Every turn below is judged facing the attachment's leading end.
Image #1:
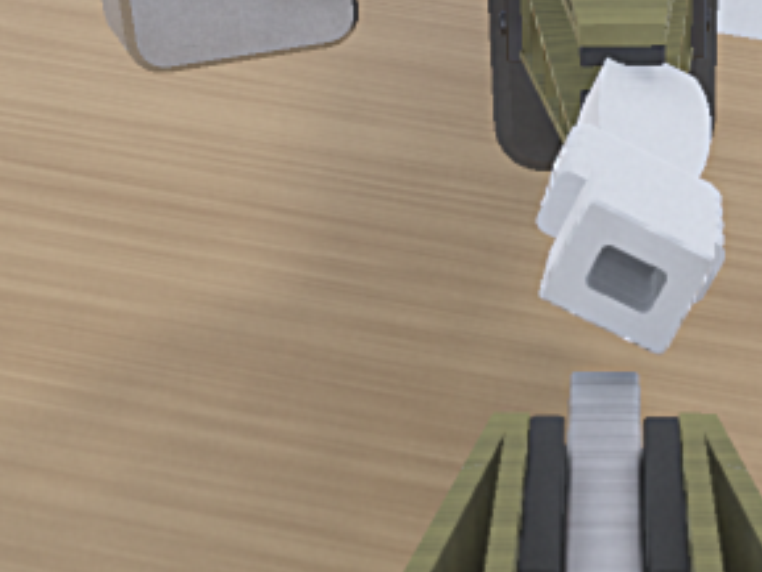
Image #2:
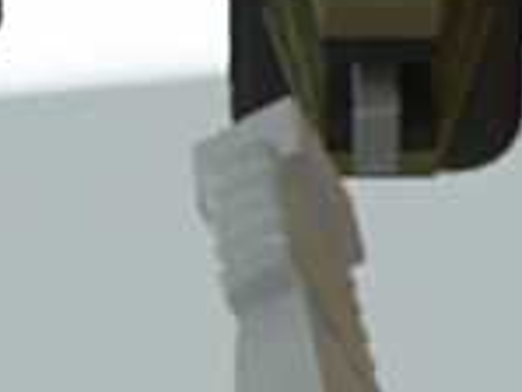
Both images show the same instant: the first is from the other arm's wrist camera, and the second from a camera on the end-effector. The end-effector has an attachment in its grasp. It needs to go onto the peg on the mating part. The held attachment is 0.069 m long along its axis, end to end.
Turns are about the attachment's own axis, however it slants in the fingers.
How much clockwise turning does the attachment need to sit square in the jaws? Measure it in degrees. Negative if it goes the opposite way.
-27
